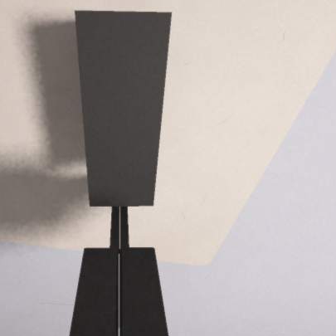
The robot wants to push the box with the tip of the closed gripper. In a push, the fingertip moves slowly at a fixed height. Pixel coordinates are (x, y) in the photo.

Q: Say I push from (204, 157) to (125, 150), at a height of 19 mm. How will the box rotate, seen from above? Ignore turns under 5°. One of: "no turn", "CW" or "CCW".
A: CW
